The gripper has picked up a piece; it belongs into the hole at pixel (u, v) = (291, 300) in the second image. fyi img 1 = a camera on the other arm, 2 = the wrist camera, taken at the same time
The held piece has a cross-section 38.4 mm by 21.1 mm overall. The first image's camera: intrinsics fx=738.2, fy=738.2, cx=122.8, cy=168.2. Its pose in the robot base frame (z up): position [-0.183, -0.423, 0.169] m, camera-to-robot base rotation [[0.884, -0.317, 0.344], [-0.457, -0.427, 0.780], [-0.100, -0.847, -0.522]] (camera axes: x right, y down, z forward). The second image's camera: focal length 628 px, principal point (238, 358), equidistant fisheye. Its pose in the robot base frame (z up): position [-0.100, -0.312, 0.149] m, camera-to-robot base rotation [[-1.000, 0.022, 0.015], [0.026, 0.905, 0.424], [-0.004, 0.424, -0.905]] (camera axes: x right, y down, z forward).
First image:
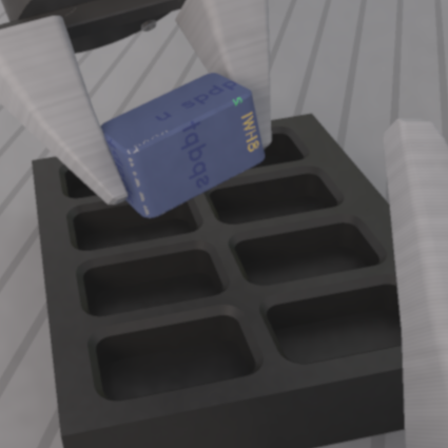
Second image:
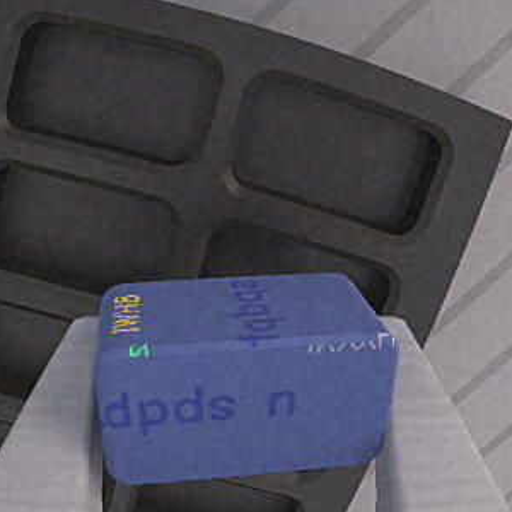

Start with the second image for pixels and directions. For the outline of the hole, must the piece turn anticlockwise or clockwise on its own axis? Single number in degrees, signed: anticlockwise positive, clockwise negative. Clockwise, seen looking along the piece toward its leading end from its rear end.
-17

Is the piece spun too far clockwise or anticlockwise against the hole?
anticlockwise

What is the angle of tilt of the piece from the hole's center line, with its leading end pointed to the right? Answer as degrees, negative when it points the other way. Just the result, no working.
-8

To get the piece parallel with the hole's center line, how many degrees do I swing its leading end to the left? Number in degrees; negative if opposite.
-8

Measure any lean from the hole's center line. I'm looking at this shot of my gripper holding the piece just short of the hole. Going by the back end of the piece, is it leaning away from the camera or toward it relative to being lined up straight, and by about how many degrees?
Away from the camera, 5°

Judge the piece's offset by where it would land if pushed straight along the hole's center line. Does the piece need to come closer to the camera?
No.

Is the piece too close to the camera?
Yes.
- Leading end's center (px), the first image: (191, 175)
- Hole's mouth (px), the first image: (150, 276)
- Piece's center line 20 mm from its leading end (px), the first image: (174, 113)
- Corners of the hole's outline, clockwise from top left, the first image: (80, 264), (206, 241), (226, 288), (89, 314)
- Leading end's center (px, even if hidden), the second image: (229, 338)
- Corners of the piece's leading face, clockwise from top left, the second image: (105, 287), (347, 275), (337, 382), (117, 398)
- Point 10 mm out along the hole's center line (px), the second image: (295, 317)
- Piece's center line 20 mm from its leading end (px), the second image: (250, 410)
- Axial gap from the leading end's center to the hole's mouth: 35 mm
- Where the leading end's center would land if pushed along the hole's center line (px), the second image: (232, 271)
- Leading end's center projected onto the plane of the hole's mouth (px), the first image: (197, 273)

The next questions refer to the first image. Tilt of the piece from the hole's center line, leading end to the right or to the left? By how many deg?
Right, 10°

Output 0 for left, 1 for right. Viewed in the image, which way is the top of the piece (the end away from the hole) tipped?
0
